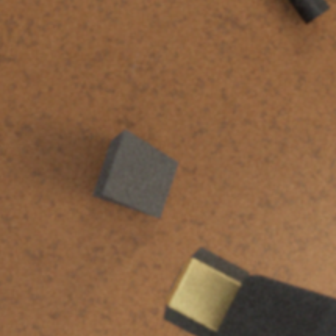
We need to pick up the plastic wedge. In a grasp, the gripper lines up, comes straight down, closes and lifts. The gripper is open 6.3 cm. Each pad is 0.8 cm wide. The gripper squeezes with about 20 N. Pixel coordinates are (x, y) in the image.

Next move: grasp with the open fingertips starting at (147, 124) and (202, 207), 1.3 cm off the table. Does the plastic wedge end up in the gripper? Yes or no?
No
